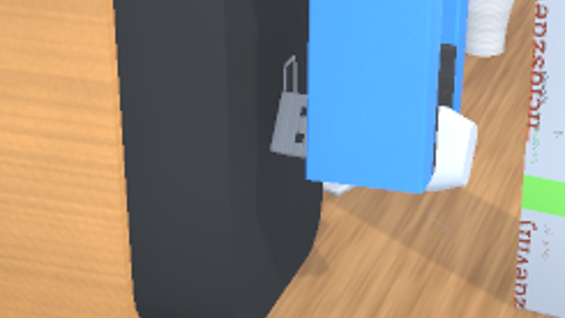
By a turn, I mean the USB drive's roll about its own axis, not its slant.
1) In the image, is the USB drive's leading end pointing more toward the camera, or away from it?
Away
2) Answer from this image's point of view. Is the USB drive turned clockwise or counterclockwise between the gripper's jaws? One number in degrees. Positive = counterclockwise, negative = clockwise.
-24
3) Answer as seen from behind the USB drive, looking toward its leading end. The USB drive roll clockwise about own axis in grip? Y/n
Yes
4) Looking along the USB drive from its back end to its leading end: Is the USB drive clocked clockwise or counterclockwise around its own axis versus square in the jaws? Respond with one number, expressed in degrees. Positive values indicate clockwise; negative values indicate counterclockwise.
24
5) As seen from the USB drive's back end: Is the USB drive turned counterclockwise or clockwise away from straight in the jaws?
Clockwise
